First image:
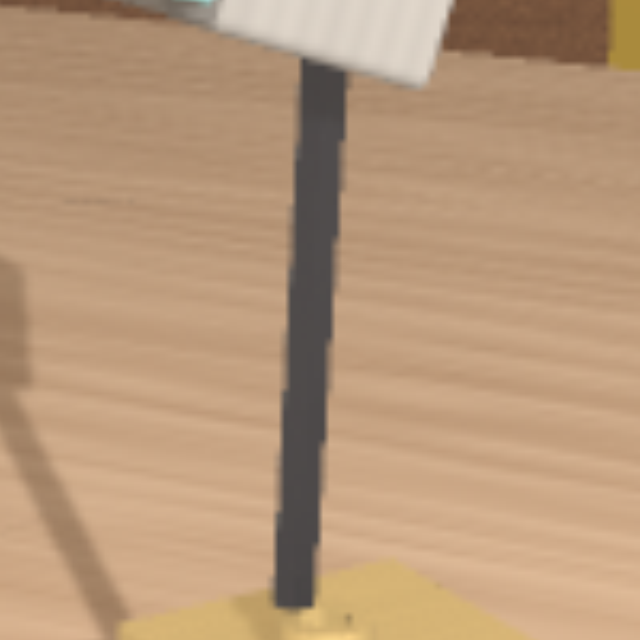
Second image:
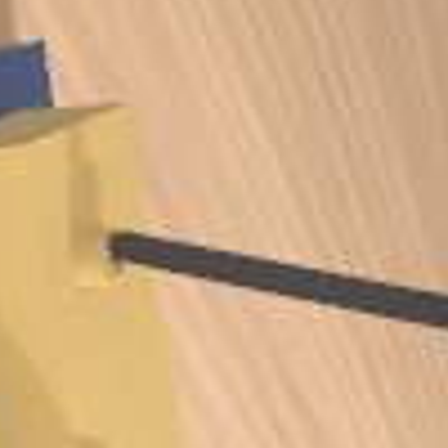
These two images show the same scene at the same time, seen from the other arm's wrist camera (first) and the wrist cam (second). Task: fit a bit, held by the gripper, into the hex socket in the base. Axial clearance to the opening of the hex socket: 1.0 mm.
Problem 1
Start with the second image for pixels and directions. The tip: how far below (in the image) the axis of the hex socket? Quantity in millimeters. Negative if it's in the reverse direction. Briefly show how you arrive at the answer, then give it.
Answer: Tip at (114, 244), hex socket at (116, 257)
Gap along the axis ≈ 1.0 mm
Pushed straight in, it lands at (107, 244)
Its miss has a component of 13.0 px toward the top of the picture
Scale that way ≈ 8.34 px/mm
Offset = 13.0 / 8.34 = 1.6 mm
So: -1.6
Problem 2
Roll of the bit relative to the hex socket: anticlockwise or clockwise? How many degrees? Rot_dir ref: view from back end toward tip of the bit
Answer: Hard to tell from this view: probably between 22 degrees clockwise and 13 degrees anticlockwise. A closer look or another angle would help.
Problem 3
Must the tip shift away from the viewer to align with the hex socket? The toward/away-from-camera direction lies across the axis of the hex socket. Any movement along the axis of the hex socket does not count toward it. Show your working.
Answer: The second image: tip at (114, 244), hex socket at (116, 257)
The first image: tip at (293, 600), hex socket at (325, 617)
Let g be the gap along the axis, d the offset away from the second image's camera, and s the offset downward in the second image
s ≈ -1.6 mm
In the second image it looks -0.2 mm out along the axis: 0.87 g + 0.49 d = -0.2
In the first image it looks -2.5 mm across the axis (right is positive): 0.96 d + 0.28 s = -2.5
Solving: g = 1.0 mm, d = -2.1 mm
So: Yes
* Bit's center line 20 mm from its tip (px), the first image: (306, 372)
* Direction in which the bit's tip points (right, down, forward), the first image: [-0.07, 0.84, 0.53]
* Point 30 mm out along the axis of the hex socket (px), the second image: (353, 254)
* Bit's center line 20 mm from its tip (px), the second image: (267, 276)
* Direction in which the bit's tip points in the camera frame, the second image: [-0.92, -0.16, 0.35]
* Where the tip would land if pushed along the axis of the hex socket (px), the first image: (293, 612)
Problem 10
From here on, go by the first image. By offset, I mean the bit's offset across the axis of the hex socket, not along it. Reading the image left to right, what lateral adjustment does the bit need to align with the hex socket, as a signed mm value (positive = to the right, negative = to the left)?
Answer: +2.5 mm
